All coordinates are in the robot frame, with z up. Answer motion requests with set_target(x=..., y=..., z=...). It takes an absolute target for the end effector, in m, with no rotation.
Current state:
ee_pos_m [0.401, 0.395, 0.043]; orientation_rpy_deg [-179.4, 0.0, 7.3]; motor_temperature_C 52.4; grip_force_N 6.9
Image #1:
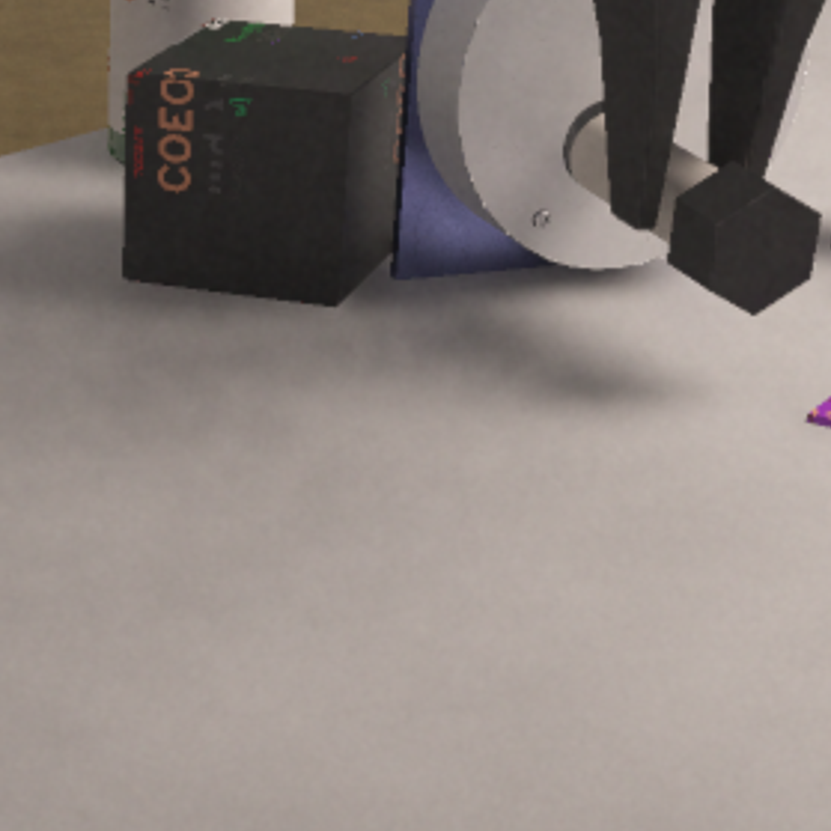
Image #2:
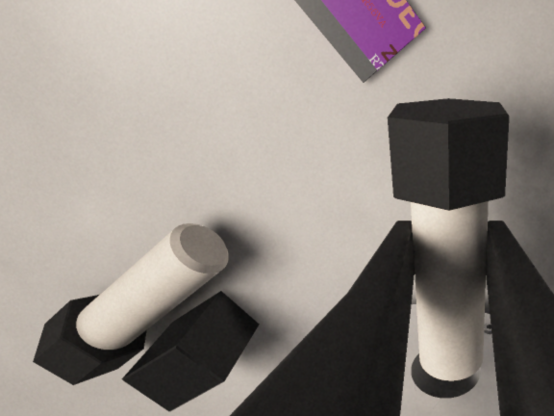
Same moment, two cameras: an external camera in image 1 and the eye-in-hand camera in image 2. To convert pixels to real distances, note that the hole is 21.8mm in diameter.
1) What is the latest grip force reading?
6.9 N
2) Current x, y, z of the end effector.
[0.401, 0.395, 0.043]
